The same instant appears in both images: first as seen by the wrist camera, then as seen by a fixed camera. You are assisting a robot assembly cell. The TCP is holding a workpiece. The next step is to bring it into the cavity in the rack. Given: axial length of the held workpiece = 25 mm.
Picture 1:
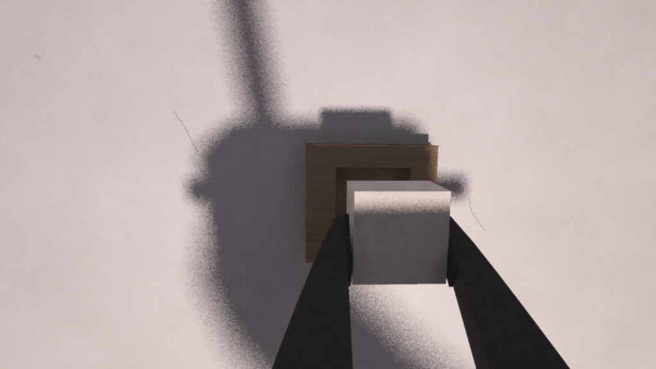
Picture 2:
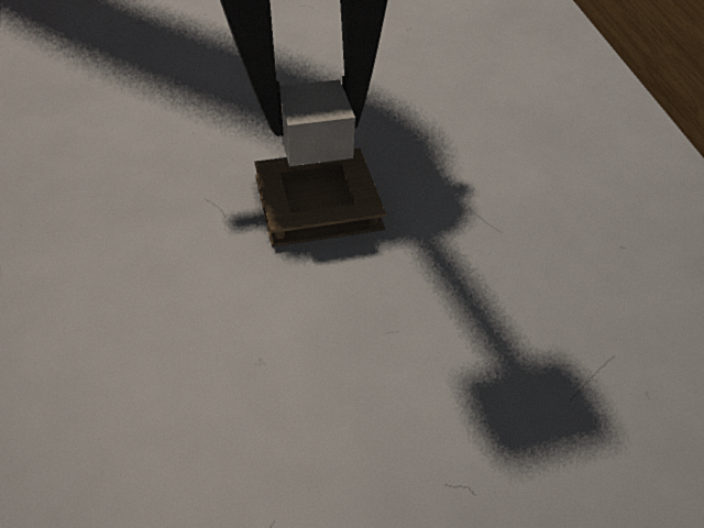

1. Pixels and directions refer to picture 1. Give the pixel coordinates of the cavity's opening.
(372, 204)
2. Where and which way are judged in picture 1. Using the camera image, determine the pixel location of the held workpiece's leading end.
(387, 221)
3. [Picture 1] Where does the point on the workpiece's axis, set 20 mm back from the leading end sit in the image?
(398, 235)
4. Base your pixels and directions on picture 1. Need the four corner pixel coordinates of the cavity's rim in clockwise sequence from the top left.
(335, 167), (411, 167), (408, 240), (334, 241)
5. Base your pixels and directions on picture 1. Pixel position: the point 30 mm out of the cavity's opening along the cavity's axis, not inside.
(384, 220)
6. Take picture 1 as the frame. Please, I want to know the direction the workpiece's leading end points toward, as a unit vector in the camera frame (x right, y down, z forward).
[-0.05, -0.15, 0.99]
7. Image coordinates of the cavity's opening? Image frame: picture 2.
(316, 186)
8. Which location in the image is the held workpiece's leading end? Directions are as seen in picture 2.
(315, 142)
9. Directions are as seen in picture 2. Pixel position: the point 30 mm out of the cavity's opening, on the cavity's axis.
(317, 141)
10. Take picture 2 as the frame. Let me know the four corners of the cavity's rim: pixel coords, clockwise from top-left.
(279, 170), (340, 162), (355, 204), (290, 213)
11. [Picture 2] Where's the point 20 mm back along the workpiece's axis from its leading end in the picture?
(314, 109)
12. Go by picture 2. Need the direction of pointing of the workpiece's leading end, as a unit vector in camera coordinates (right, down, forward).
[-0.03, 0.67, 0.74]
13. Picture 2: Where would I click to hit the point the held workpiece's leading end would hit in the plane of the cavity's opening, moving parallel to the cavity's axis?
(314, 186)
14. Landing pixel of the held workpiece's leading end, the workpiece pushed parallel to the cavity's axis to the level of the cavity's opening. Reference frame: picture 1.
(374, 205)
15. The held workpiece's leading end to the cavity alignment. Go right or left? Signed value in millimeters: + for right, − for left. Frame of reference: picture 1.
-0.9
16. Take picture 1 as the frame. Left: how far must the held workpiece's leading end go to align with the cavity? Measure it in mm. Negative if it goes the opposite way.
+0.9
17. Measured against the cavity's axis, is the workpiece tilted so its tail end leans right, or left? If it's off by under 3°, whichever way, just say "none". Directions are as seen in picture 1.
none
